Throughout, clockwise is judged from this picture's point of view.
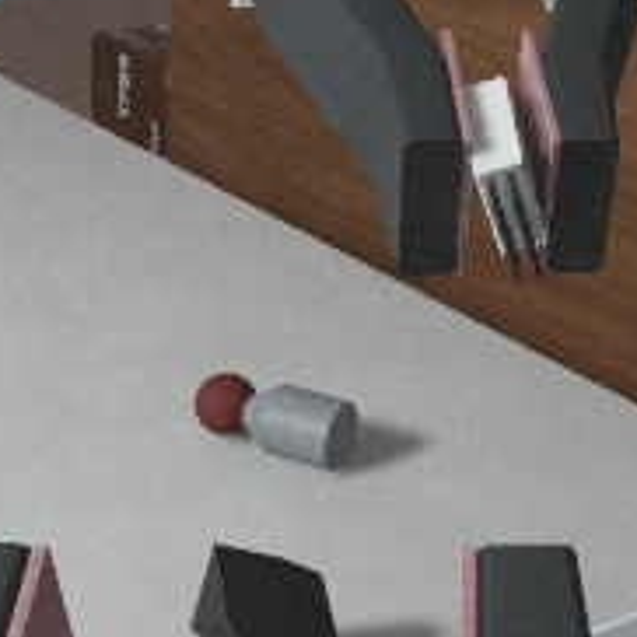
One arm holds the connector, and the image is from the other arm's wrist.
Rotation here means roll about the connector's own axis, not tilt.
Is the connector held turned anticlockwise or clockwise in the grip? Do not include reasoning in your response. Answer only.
anticlockwise
